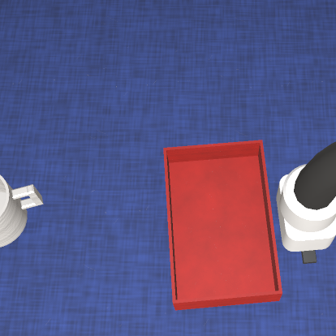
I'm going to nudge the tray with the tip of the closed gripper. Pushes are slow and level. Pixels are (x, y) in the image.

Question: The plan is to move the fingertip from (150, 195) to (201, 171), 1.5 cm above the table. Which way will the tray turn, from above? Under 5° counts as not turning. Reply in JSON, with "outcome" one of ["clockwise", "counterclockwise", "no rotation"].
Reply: {"outcome": "clockwise"}

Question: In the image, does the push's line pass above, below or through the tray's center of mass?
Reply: Above it

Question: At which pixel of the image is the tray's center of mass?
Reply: (220, 224)

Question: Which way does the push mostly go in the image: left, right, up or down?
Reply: right
